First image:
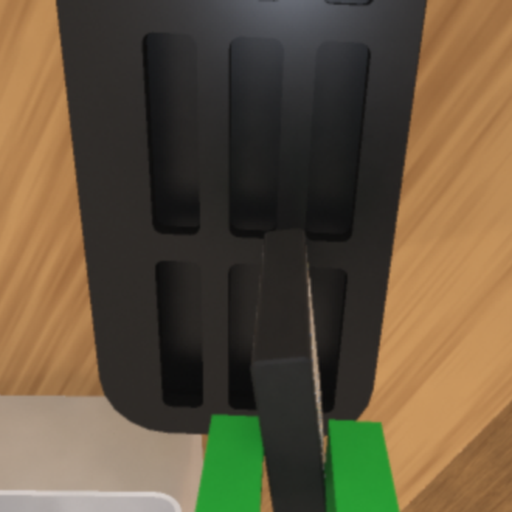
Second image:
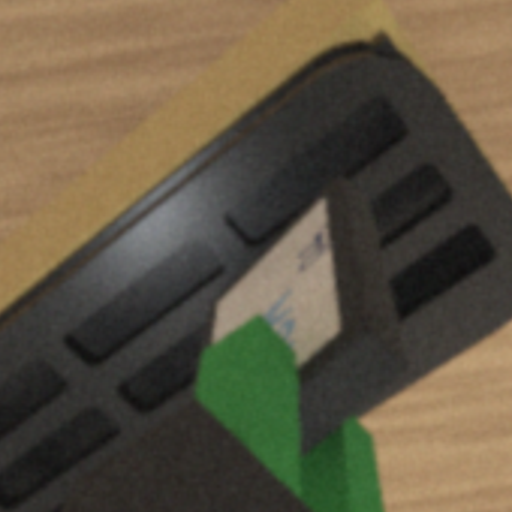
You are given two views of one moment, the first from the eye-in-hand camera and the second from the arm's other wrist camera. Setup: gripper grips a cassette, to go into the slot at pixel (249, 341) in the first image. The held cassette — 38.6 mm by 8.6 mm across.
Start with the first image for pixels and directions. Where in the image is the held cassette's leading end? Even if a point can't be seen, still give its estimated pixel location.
(293, 312)
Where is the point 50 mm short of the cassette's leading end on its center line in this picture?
(294, 443)
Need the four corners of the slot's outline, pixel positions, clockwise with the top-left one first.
(228, 263), (274, 265), (268, 410), (227, 409)
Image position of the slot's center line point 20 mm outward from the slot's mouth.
(245, 386)
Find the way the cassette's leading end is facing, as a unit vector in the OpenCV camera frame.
[0.01, -0.49, 0.87]
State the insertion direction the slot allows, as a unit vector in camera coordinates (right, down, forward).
[0.01, -0.53, 0.85]
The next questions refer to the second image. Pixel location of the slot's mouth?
(362, 236)
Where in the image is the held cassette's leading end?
(285, 254)
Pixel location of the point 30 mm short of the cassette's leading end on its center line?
(285, 332)
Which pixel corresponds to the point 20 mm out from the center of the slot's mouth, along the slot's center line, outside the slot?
(374, 277)
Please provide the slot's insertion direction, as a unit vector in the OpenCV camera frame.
[-0.02, -0.47, 0.88]
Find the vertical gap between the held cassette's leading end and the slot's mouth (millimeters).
8.7 mm
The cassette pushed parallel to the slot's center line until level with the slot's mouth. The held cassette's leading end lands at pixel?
(284, 238)
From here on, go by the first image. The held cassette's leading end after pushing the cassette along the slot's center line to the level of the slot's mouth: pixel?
(293, 295)
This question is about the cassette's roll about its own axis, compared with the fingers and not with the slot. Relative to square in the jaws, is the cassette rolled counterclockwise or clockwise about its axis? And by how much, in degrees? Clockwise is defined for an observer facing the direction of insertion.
Counterclockwise, 9 degrees
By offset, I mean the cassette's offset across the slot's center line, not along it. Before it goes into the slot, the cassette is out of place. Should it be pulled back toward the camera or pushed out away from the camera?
Pushed out
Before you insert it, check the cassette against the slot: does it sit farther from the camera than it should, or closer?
Closer
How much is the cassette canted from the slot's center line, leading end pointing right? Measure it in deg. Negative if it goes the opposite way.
0
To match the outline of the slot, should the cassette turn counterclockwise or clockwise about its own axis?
Clockwise
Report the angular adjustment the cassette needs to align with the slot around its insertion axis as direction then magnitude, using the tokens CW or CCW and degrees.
CW 9
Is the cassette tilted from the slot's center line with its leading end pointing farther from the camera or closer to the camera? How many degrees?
Farther, 2 degrees
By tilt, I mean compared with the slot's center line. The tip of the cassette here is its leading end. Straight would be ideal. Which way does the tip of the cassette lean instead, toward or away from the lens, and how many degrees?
Away from the lens, 2°
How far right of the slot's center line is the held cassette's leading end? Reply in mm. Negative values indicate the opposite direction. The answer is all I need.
9.8
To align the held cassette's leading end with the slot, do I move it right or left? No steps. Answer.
Left
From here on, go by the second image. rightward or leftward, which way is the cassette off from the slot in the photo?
leftward
